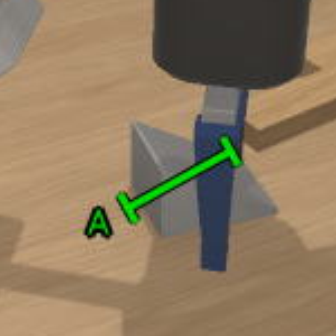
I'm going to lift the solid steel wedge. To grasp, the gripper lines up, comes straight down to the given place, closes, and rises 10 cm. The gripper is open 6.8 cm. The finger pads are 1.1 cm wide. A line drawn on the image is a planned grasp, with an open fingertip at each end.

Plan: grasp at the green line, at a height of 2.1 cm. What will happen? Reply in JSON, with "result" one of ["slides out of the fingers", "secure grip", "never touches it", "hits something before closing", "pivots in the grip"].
{"result": "slides out of the fingers"}
